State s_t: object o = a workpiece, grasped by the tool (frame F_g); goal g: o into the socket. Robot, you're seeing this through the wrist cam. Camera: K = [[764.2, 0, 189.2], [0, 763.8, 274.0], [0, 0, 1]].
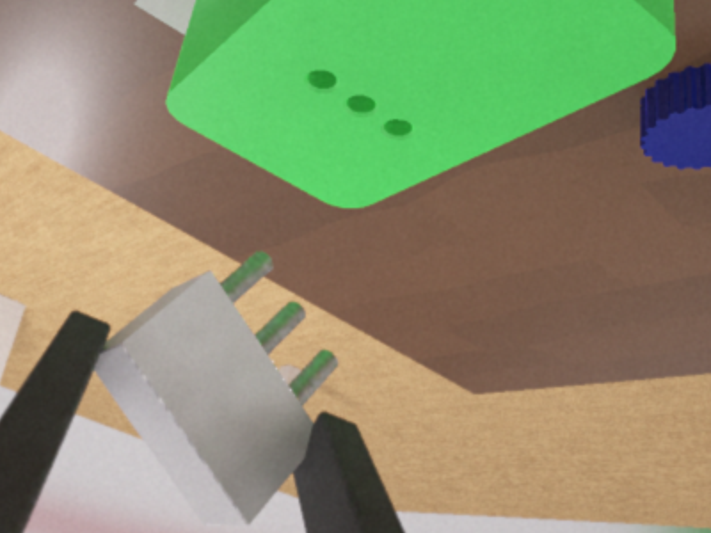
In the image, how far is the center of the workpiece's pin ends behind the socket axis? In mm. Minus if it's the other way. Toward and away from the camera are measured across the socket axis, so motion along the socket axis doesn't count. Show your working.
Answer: Leading end at [295, 310], socket at [360, 106]
Gap along the axis ≈ 56.5 mm
Pushed straight in, it lands at [337, 87]
Its miss has a component of 15.5 px toward the viewer
Scale that way ≈ 2.75 px/mm
Offset = 15.5 / 2.75 = 5.6 mm
=> -5.6

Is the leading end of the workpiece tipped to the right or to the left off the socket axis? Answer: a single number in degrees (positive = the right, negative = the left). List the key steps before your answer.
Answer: Leading end at [295, 310]
30 mm back along its center line: [204, 400]
If it were straight, that would be at [268, 457]
The difference has a component of 69.7 px to the left
At about 5.53 px/mm, that's 69.7 / 5.53 = 12.6 mm
Its tail end leans asin(12.6 / 30) = 25° that way, so its leading end points to the right
=> +25

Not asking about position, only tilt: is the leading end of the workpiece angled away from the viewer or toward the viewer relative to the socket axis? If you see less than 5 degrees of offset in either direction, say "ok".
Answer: away

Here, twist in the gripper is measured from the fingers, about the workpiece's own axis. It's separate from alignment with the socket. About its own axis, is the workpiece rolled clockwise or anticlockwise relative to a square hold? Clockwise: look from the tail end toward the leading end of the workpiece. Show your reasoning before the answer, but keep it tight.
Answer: Across its leading end, its midline runs from [257, 252] to [333, 367]
Square in the fingers, that would run from [243, 264] to [350, 358]
So it's rolled about 23° clockwise
=> clockwise

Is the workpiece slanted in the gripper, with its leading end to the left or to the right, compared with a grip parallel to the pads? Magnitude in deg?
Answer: right, 25 degrees

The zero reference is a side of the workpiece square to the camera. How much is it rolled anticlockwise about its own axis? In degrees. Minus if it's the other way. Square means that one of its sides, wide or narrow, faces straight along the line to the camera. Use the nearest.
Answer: -17

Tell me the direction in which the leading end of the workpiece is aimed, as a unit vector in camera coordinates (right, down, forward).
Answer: [0.62, -0.50, 0.60]

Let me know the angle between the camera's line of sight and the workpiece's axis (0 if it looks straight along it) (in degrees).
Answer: 49 degrees

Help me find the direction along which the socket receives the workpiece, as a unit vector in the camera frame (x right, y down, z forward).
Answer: [0.22, -0.89, 0.40]
